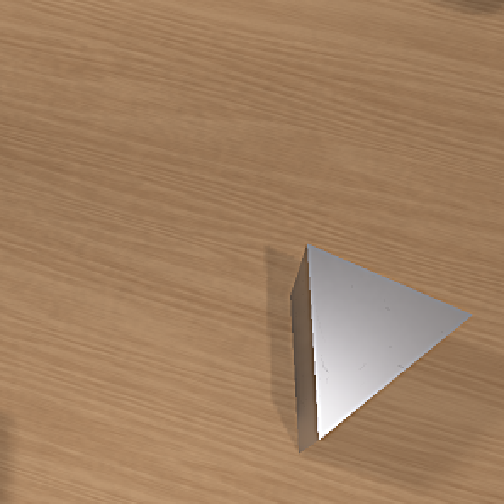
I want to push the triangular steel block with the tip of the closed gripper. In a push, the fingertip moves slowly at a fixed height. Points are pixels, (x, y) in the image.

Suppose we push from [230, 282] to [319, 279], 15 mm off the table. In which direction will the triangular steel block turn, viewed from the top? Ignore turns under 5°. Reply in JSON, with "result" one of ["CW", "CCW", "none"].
{"result": "CW"}
